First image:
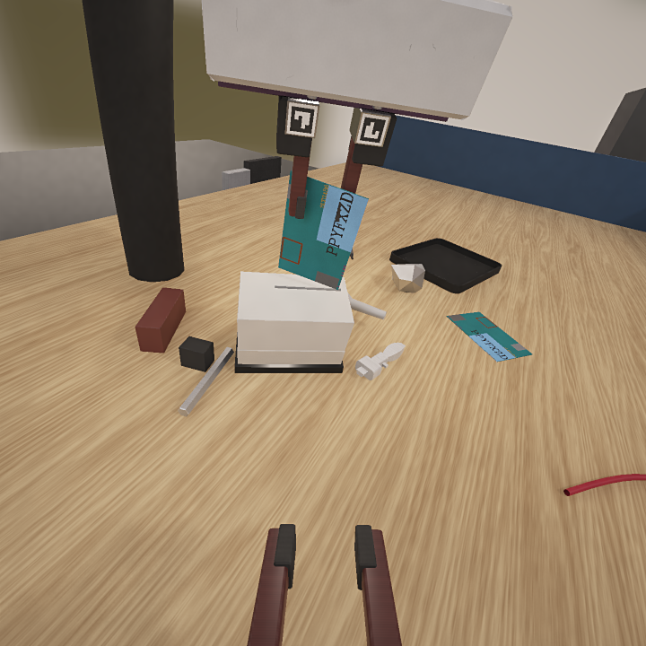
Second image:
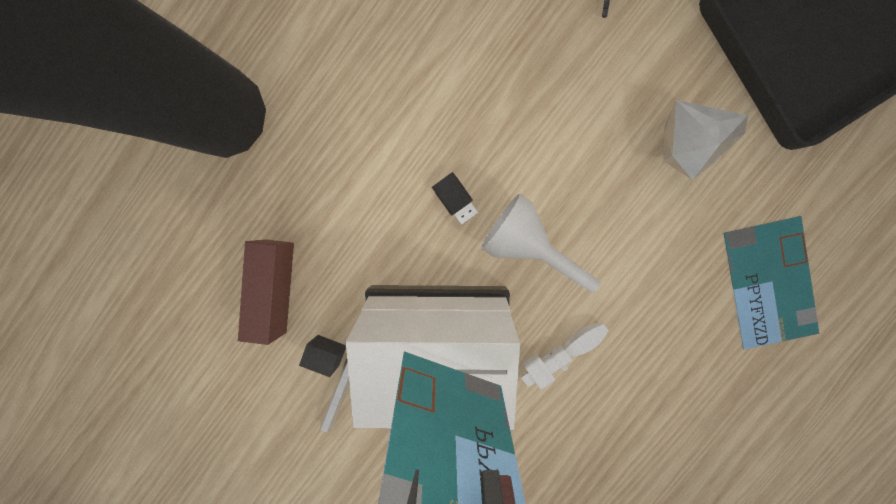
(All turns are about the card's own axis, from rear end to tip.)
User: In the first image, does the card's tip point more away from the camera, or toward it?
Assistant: away

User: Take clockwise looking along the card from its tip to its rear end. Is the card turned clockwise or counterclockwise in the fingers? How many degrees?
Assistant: counterclockwise, 24°

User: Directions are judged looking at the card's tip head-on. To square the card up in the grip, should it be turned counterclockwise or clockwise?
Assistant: clockwise
